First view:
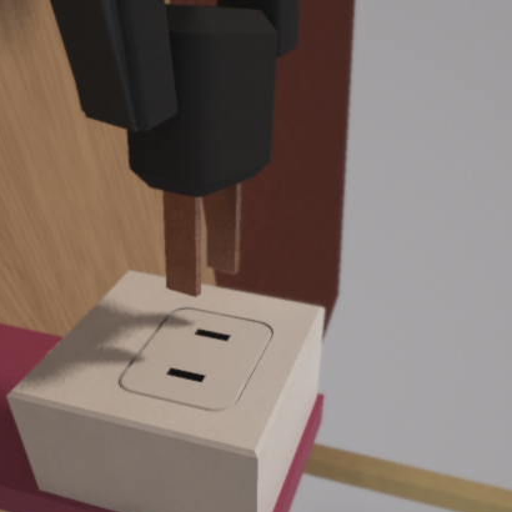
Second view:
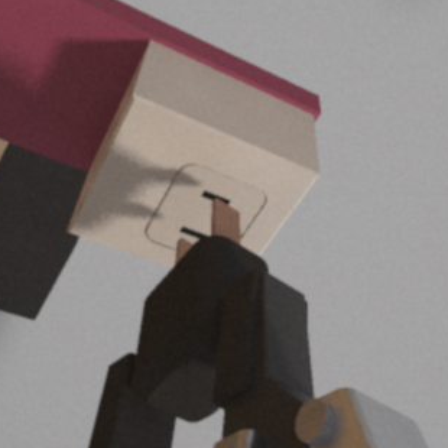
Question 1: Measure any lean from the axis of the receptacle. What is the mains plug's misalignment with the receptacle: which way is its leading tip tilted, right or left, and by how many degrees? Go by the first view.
Left, 3 degrees
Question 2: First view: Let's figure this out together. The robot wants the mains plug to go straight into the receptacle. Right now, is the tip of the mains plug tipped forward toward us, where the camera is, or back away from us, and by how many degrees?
Forward toward us, 8 degrees.
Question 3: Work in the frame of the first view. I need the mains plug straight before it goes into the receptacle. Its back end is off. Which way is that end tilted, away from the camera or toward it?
Away from the camera.
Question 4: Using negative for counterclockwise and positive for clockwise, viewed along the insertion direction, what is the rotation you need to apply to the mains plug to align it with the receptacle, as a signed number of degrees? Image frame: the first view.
-11°
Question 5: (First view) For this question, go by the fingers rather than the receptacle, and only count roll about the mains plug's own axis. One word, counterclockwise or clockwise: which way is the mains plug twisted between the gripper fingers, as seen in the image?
counterclockwise
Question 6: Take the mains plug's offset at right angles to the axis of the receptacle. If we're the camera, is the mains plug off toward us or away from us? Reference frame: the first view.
away from us
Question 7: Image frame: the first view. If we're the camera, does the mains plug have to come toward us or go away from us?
toward us
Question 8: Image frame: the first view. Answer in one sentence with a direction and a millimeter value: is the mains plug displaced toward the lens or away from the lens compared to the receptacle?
It is displaced 7.3 mm away from the lens.
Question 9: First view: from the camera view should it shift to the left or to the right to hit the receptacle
to the left
